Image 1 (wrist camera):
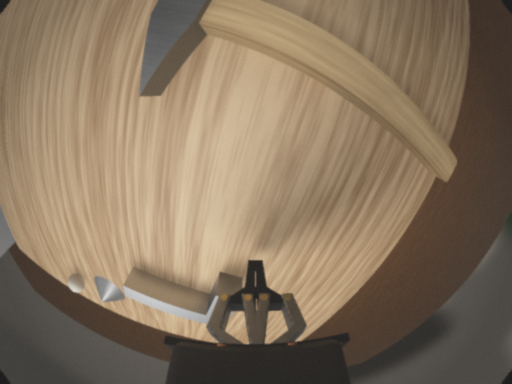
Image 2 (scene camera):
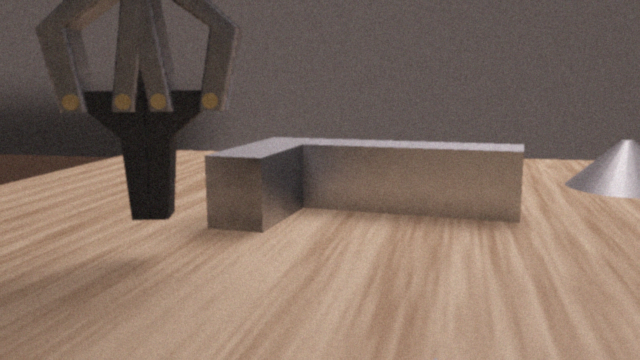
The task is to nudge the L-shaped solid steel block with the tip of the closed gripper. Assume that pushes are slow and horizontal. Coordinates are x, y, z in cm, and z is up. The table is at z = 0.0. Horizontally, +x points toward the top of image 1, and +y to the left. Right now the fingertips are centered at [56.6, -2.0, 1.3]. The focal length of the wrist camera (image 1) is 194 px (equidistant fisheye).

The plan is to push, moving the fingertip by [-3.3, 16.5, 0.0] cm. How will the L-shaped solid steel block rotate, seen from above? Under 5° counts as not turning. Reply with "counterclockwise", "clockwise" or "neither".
neither
